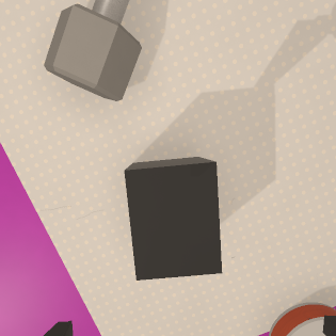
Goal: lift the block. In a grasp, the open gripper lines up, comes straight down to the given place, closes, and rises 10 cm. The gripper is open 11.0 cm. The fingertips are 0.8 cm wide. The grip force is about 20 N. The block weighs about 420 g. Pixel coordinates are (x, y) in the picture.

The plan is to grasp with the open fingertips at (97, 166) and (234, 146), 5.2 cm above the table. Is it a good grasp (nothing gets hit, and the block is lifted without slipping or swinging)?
No.
